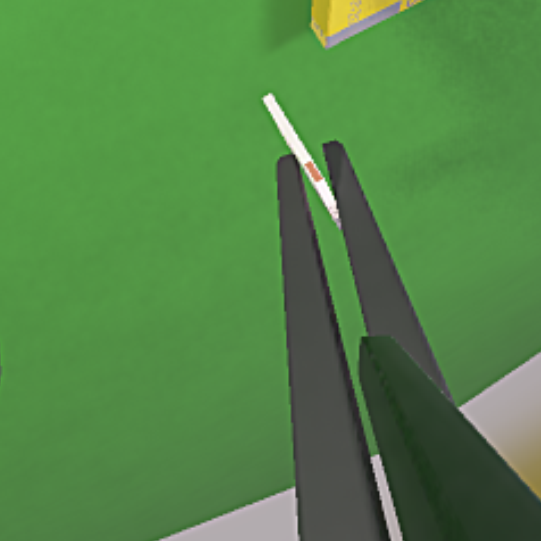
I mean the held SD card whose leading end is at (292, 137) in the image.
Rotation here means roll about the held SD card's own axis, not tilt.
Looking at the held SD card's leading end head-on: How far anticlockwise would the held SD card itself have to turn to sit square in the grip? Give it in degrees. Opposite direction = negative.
-17

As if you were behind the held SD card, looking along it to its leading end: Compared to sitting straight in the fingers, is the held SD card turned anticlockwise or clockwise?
clockwise
